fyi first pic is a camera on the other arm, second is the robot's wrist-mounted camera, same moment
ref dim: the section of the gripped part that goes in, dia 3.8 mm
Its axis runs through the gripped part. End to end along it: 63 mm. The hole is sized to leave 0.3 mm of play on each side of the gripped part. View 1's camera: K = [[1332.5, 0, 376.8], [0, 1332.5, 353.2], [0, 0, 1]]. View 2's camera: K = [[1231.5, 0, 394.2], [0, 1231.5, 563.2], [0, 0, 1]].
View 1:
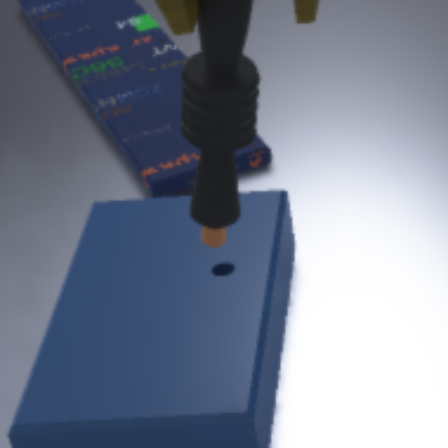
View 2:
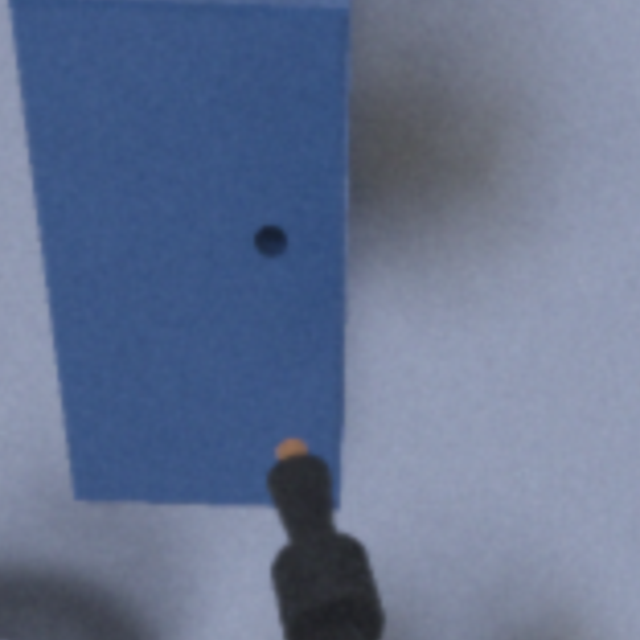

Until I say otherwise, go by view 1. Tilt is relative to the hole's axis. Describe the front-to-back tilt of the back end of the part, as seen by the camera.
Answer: Leaning toward the camera
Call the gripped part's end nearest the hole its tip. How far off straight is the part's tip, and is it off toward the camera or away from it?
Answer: 10°, away from the camera
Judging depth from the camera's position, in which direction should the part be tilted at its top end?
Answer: Away from the camera's position
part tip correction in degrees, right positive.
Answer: 10
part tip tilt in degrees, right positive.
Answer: -10
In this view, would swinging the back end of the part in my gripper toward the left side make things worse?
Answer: No
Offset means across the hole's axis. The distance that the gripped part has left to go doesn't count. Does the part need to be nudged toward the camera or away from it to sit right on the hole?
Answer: Away from it
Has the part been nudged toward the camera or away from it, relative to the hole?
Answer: Toward it
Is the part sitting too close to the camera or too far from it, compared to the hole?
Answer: Too close
